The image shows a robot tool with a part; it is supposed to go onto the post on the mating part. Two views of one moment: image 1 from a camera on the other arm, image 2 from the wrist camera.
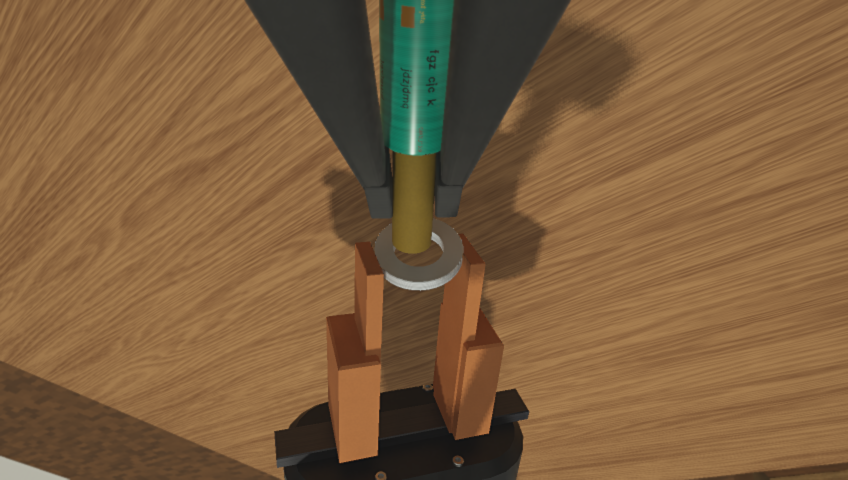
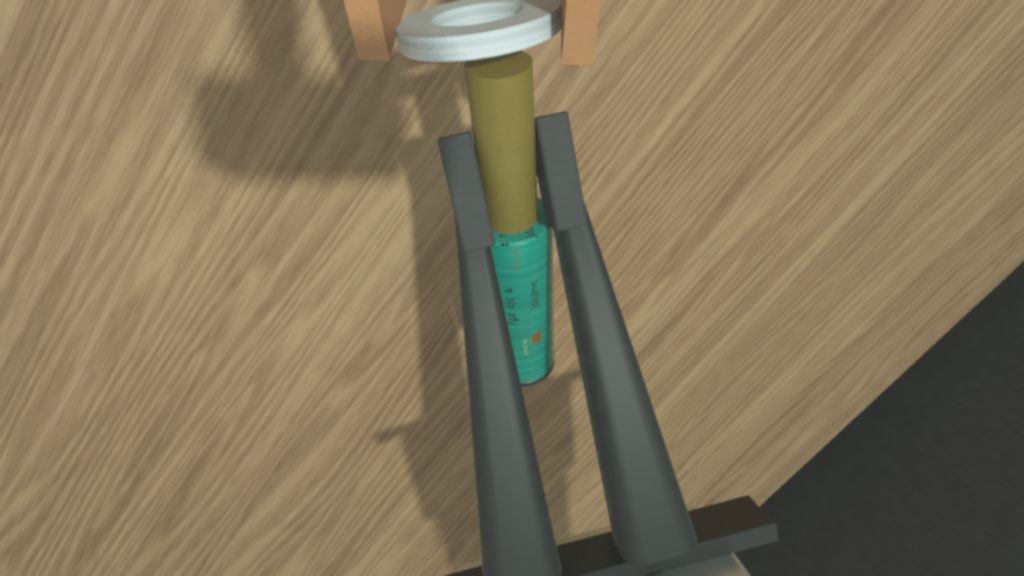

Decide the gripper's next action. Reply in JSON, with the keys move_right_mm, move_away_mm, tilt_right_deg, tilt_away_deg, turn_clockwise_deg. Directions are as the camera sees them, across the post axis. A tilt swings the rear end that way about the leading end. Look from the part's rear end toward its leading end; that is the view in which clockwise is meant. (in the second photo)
{"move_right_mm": 3.0, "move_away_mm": -2.0, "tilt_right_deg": 3, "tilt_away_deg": -9, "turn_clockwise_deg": 0}
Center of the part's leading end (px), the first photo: (418, 247)
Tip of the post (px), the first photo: (411, 241)
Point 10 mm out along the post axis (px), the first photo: (411, 262)
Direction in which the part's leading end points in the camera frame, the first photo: [0.01, -0.68, -0.73]
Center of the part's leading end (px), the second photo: (481, 36)
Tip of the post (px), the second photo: (498, 62)
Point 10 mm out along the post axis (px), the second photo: (494, 12)
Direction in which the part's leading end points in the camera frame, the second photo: [0.13, 0.78, 0.61]
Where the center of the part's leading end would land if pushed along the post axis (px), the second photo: (483, 59)
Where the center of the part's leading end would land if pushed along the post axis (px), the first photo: (419, 237)
